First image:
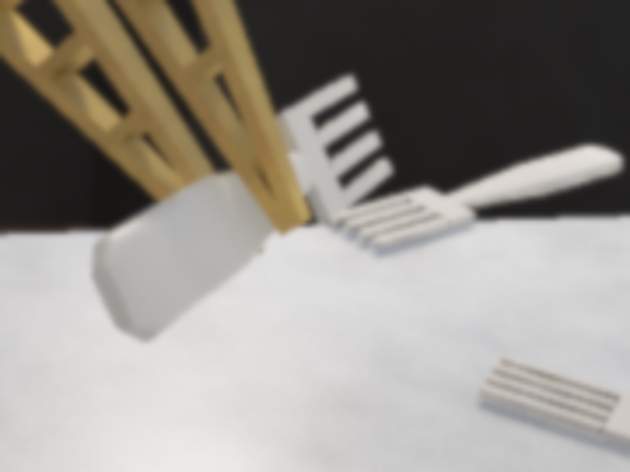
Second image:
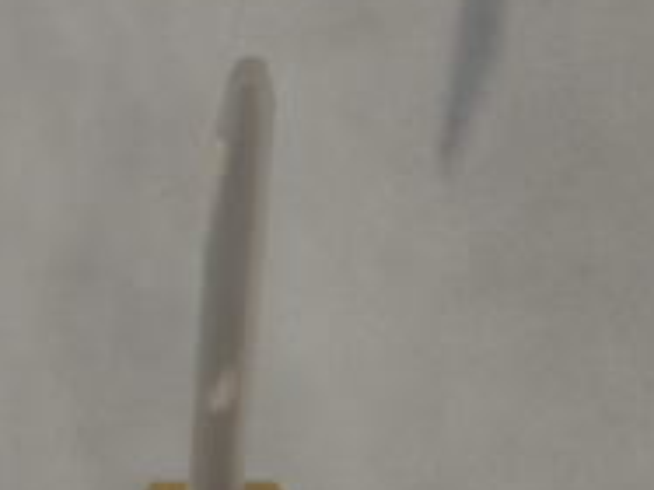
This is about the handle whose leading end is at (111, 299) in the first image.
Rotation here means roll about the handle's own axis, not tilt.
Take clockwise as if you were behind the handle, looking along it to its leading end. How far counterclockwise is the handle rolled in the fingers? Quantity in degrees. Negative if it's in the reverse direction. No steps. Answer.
11.4

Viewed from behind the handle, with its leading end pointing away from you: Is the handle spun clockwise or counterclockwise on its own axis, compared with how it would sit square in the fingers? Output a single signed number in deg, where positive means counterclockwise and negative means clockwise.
11.4

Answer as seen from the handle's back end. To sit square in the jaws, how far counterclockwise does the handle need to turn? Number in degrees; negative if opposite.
-11.4
